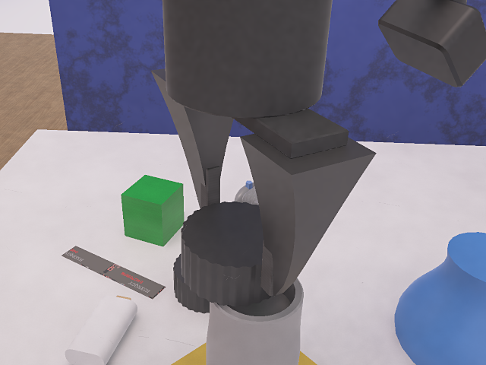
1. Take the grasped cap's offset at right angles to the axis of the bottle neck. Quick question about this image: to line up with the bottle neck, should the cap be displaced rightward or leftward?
It should be displaced rightward.
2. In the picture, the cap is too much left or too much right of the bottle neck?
Too much left
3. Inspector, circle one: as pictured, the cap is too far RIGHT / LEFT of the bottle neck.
Left
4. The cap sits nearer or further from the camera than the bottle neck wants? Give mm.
Further, 10.5 mm.
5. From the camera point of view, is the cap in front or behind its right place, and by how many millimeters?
Behind, 10.5 mm
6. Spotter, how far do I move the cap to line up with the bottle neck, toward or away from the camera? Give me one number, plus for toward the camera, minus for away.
+10.5 mm
